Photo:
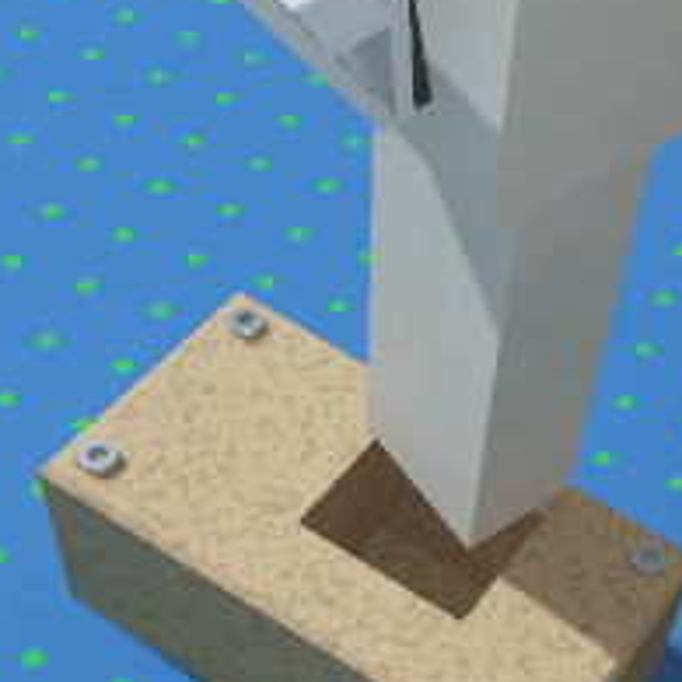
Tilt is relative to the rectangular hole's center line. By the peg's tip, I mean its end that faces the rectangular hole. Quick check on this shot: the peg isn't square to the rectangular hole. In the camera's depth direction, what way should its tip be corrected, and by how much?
Toward the camera, 4°
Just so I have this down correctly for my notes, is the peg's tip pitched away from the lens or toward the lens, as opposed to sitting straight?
Away
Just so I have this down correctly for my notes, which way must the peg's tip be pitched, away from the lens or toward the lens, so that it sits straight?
Toward
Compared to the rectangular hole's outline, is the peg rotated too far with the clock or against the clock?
with
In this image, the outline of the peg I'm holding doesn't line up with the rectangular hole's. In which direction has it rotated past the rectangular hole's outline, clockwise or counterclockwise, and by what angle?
Clockwise, 19°.
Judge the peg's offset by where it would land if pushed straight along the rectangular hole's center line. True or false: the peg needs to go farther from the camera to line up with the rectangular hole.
False
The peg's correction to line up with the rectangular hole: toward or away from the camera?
Toward
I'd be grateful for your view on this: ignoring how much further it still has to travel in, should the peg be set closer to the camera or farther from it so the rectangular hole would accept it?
closer
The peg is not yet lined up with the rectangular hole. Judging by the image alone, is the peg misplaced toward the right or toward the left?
Toward the right
